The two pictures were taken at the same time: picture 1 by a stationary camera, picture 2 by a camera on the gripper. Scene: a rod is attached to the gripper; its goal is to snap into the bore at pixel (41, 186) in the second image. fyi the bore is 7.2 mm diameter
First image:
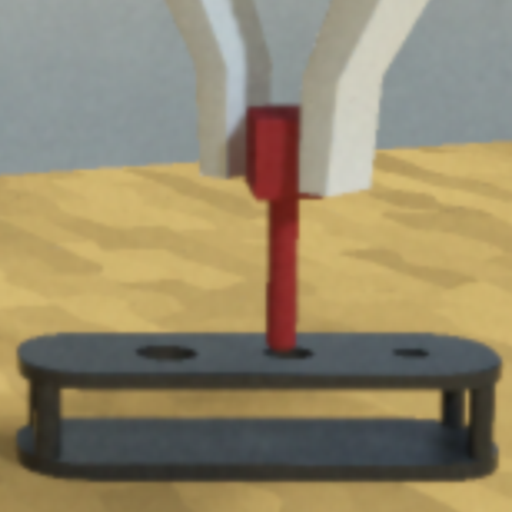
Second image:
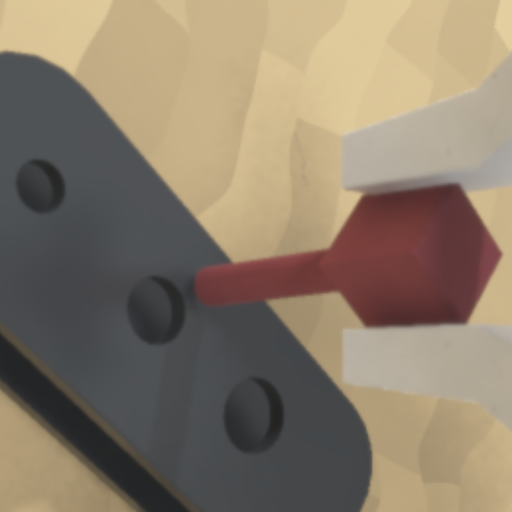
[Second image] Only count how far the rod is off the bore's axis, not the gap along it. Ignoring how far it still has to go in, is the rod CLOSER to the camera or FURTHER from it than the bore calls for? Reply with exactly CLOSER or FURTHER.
FURTHER
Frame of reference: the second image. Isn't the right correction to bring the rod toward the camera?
Yes
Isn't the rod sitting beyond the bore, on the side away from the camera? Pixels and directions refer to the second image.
Yes
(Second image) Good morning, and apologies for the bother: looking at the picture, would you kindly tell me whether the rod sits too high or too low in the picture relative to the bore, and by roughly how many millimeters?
Too low, by 17.2 mm
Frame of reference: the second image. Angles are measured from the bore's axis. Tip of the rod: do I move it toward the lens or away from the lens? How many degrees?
Away from the lens, 4°
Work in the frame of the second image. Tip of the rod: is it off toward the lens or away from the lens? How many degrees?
Toward the lens, 4°
